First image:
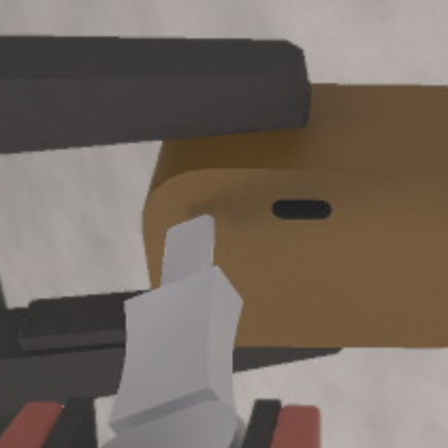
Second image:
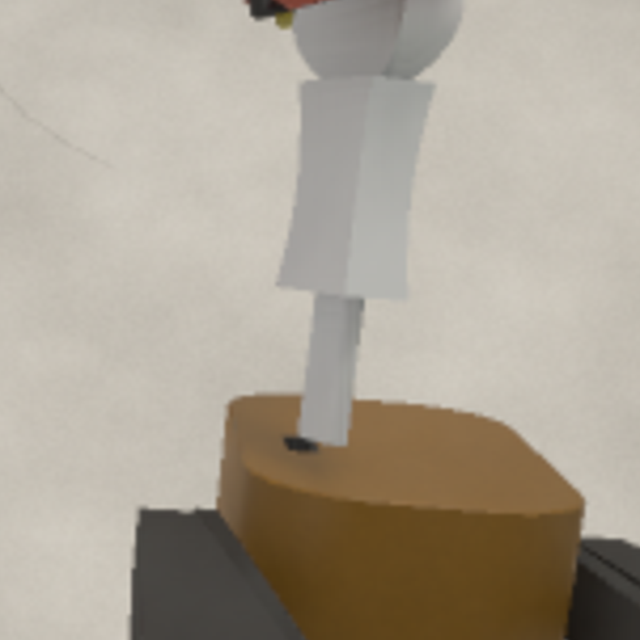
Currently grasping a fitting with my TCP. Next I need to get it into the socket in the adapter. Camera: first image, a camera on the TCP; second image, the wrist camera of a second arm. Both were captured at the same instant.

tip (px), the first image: (191,226)
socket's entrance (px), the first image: (301,209)
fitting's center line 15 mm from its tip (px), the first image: (181,329)
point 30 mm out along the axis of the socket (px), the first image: (270,426)
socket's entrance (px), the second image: (301,444)
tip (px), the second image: (321,440)
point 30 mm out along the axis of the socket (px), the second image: (345,71)
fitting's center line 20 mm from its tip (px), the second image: (354,173)
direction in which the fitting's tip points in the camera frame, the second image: [-0.09, 0.98, 0.15]
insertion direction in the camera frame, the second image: [-0.07, 0.97, 0.24]
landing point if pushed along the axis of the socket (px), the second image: (317,476)
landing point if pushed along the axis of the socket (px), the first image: (195,209)

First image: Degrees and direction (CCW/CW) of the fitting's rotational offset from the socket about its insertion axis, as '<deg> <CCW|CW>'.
23.2 CCW

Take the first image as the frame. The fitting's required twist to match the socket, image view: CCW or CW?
CW

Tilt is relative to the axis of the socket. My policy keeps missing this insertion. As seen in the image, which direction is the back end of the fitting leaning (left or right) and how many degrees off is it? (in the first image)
Right, 5.3 degrees

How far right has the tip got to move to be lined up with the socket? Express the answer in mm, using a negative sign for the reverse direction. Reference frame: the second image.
-1.6

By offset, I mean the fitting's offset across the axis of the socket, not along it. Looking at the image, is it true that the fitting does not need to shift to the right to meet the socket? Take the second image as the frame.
Yes

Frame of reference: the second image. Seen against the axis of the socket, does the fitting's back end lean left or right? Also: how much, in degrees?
0.1° right
